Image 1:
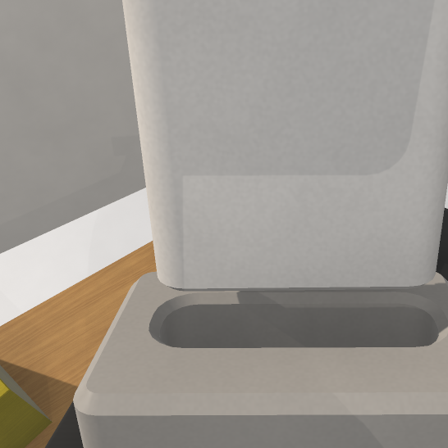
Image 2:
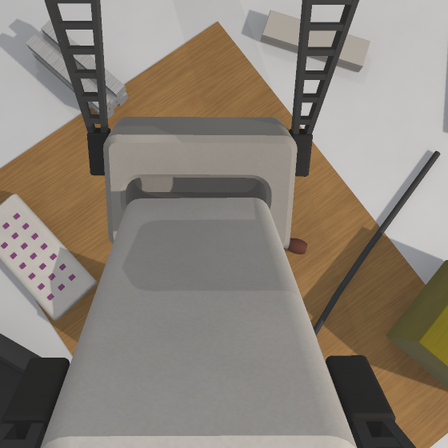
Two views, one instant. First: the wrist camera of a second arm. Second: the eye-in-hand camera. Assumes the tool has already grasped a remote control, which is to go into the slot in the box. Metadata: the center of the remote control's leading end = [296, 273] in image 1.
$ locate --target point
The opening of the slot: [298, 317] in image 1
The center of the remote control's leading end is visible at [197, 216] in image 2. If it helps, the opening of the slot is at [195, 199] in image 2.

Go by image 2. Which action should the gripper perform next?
Shift the remote control 3.5 mm to the near side. Then push it straight in.
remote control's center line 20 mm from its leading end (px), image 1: [296, 165]
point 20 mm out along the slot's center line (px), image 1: [298, 212]
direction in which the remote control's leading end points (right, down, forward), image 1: [0.00, 0.89, 0.45]
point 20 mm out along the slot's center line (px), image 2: [196, 222]
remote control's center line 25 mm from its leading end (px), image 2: [197, 247]
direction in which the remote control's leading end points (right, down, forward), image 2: [0.01, -0.35, 0.94]
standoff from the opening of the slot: 7.0 mm
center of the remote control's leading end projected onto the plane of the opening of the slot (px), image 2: [196, 208]
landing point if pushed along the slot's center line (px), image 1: [296, 307]
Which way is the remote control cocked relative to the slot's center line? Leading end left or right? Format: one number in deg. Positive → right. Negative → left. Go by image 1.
-0.2
